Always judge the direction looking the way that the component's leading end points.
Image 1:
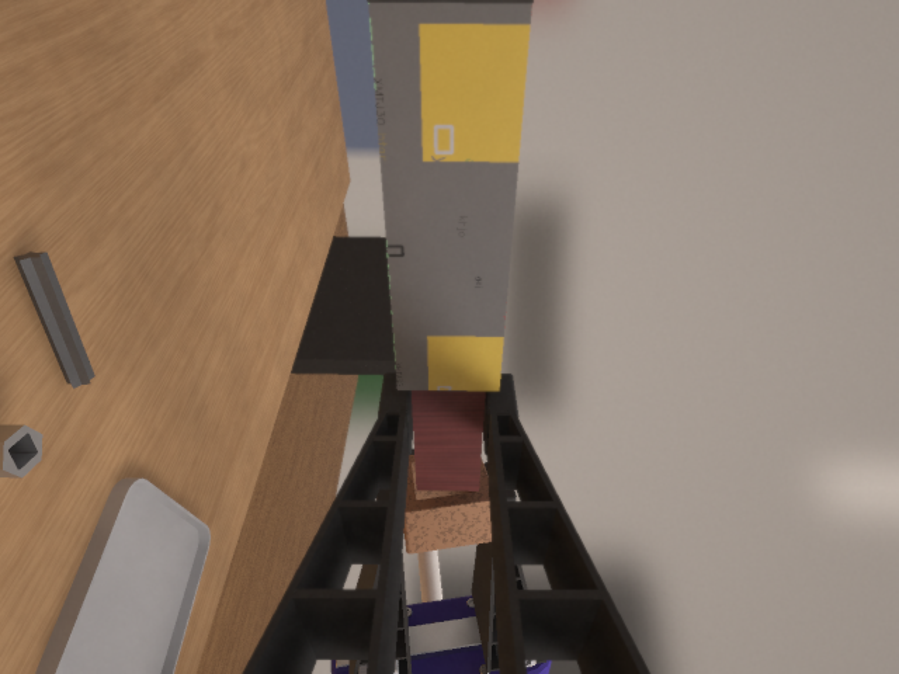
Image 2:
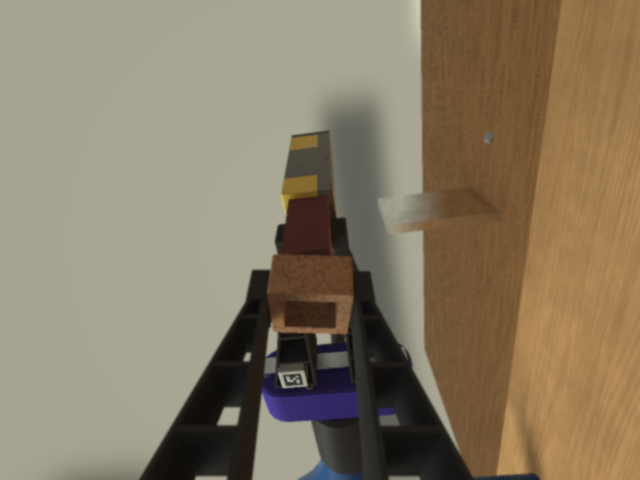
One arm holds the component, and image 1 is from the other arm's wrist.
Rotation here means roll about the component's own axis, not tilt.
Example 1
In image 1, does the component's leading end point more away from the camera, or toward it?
Toward
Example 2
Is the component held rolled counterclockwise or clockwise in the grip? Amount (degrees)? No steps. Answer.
0°
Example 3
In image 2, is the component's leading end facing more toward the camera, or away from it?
Away
